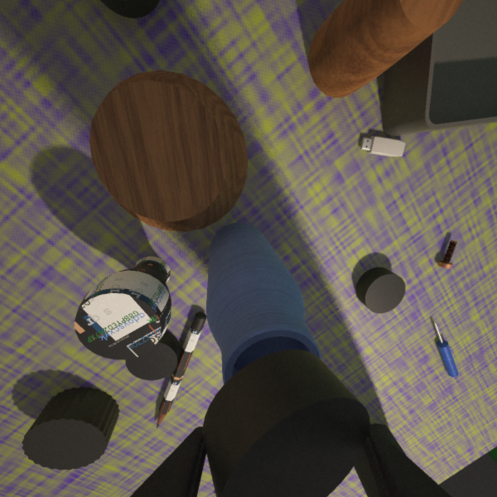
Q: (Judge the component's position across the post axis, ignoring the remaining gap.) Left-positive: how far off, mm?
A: 3 mm

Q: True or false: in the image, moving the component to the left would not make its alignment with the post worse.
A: False

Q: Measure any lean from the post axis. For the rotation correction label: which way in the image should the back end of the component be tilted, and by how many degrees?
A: Left, 13°
